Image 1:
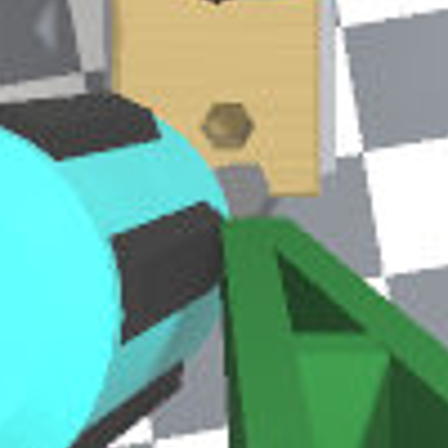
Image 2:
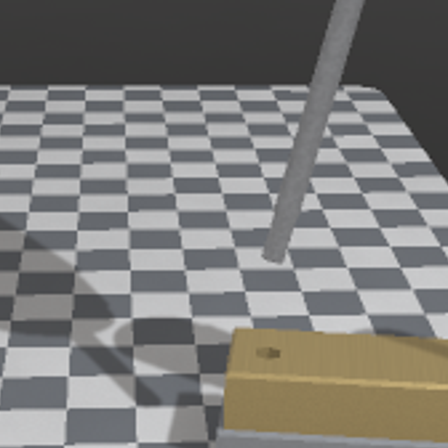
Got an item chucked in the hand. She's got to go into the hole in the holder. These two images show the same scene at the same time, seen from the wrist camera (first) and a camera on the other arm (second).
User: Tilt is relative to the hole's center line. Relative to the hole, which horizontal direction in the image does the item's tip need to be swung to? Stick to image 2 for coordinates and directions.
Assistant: Right

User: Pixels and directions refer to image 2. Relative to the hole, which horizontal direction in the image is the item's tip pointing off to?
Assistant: Left

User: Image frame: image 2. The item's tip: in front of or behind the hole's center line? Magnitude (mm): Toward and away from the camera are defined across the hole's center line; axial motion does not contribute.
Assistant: in front, 1.1 mm

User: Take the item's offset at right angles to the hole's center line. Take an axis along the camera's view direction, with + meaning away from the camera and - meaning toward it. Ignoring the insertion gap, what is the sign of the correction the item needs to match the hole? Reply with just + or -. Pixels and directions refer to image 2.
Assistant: +

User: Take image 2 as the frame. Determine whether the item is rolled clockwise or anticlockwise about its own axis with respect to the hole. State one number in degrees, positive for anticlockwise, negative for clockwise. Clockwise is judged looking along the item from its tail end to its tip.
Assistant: -1

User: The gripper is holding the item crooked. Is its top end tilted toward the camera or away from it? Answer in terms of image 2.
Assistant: away

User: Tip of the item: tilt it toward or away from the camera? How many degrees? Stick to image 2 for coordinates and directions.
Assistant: Away, 11°
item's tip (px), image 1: (245, 187)
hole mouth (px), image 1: (227, 126)
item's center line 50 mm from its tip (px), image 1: (141, 227)
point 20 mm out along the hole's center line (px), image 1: (233, 181)
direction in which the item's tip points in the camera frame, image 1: [0.21, 0.10, 0.97]
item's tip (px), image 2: (272, 260)
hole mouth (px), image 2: (268, 353)
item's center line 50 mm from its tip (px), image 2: (343, 23)
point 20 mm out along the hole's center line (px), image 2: (271, 267)
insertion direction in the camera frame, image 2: [-0.03, 0.92, 0.39]
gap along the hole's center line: 22.2 mm
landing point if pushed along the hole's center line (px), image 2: (268, 355)
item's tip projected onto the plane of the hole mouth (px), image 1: (238, 125)
